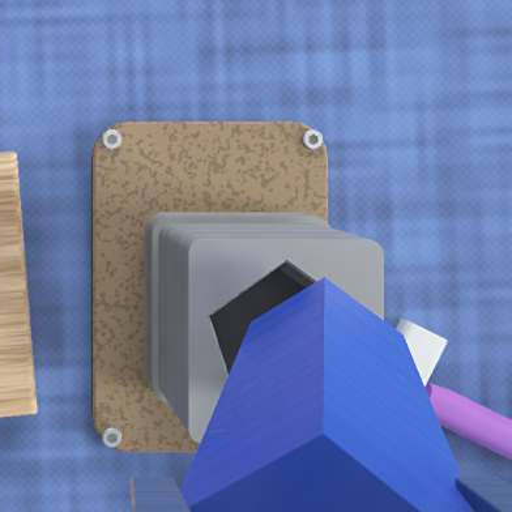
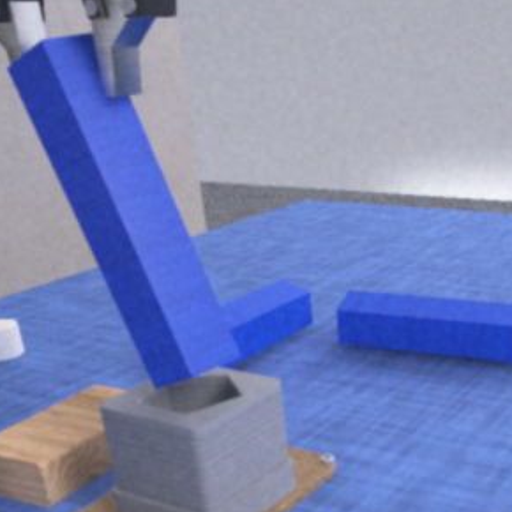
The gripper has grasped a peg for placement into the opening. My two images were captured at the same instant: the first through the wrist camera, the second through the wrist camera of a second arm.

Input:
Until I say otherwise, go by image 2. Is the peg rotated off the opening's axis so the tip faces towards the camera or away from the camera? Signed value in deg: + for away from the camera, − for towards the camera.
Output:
-17
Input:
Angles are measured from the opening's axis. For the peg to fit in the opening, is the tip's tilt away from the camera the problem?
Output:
No
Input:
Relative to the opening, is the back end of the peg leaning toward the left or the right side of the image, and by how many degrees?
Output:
Toward the left side, 15 degrees
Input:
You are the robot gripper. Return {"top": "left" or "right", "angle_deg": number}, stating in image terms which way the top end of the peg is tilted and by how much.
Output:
{"top": "left", "angle_deg": 15}
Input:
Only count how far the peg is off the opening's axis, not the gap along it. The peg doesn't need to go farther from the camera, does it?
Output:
Yes, it does.
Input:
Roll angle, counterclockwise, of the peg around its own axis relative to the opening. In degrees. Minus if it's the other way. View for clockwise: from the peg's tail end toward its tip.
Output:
0
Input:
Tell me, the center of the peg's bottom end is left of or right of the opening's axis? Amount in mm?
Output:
right, 4.2 mm
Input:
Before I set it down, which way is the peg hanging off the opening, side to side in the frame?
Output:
Right
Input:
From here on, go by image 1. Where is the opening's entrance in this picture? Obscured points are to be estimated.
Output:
x=286, y=341
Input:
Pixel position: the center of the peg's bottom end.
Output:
x=324, y=351
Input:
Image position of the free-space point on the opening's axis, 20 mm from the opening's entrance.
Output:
x=318, y=365
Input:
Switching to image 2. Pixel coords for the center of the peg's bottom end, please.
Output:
x=200, y=371
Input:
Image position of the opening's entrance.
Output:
x=192, y=392
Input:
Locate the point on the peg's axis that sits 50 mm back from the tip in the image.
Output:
x=141, y=238
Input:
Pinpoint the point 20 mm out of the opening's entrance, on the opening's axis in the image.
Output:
x=183, y=341
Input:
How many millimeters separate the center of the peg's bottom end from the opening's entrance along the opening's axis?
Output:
9.3 mm
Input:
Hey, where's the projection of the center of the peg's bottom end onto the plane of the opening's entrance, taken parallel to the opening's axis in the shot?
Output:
x=204, y=394
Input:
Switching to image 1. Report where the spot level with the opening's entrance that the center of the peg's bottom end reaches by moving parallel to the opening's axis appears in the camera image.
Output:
x=309, y=340
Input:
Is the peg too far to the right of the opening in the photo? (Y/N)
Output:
Y
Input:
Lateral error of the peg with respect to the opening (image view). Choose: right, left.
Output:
Right
